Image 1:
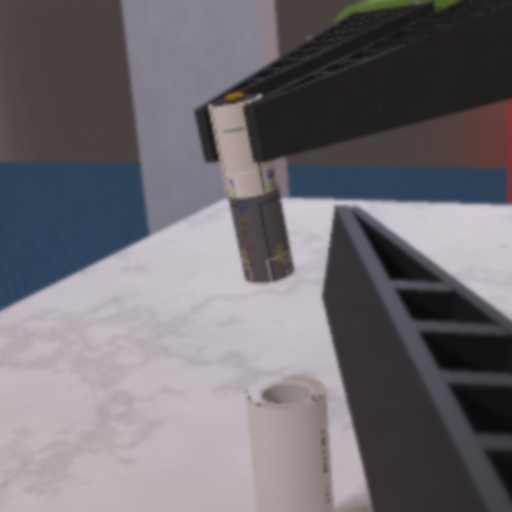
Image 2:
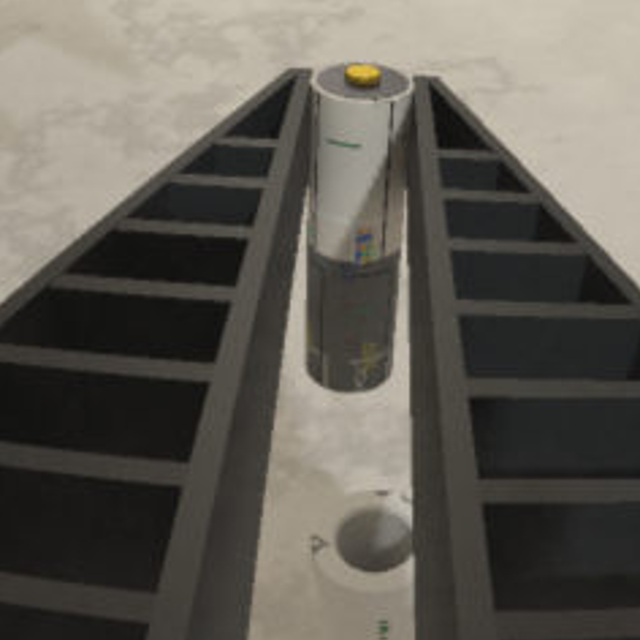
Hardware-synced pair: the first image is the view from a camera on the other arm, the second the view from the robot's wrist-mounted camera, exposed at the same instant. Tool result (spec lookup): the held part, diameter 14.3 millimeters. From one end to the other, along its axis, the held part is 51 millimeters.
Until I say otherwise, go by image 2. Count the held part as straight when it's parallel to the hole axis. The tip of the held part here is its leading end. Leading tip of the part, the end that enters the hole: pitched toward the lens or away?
Toward the lens
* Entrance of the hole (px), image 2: (374, 538)
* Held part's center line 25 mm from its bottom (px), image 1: (252, 190)
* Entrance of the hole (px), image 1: (285, 391)
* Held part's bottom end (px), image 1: (269, 275)
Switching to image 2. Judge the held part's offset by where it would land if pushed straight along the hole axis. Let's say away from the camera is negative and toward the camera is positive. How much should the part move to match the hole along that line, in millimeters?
+6.6 mm
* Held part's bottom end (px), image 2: (348, 366)
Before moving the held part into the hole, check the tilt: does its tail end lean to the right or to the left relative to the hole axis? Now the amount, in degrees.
Right, 4 deg
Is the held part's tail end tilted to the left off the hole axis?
No
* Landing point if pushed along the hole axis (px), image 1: (280, 402)
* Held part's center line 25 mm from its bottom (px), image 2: (354, 236)
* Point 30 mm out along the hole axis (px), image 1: (278, 296)
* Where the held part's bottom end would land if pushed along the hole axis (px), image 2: (357, 512)
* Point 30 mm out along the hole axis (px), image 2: (369, 432)
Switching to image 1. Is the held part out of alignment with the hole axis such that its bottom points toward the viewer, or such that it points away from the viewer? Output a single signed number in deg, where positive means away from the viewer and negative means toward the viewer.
1
